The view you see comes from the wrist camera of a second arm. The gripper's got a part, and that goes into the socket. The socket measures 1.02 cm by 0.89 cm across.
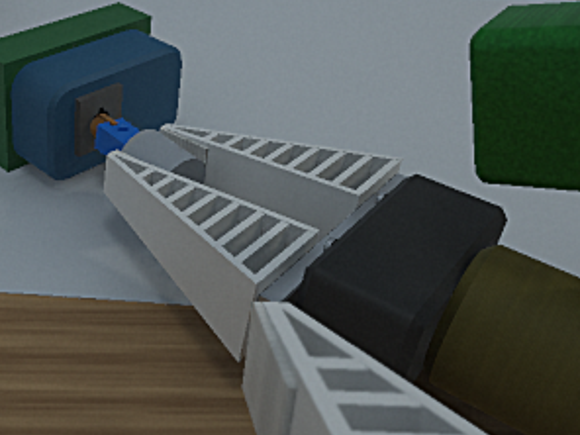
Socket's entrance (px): [100, 121]
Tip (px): [96, 124]
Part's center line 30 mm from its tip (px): [149, 162]
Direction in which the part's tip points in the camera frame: [-0.60, -0.48, 0.63]
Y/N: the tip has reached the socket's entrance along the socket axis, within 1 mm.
Yes
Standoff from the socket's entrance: 0.4 mm
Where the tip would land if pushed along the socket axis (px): [96, 123]
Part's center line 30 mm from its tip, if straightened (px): [153, 157]
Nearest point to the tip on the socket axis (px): [101, 121]
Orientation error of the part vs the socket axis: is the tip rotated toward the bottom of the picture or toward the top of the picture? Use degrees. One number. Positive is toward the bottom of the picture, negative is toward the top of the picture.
-4.2
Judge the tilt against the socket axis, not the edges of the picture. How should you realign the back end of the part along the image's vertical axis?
Tilt it up
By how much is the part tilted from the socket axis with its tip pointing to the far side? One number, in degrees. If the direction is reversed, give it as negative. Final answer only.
1.3
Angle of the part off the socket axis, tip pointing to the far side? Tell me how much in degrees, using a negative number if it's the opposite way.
1.3
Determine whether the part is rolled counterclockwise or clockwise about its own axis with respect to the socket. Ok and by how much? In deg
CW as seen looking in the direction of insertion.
Can't tell exactly from this view: somewhere between 22.0° clockwise and 6.0° counterclockwise. I'd look again from closer, or from another side.
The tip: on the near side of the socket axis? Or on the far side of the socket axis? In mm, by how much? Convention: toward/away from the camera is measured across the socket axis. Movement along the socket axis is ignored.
Near side, 1.6 mm
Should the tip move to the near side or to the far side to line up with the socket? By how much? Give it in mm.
Far side, 1.6 mm
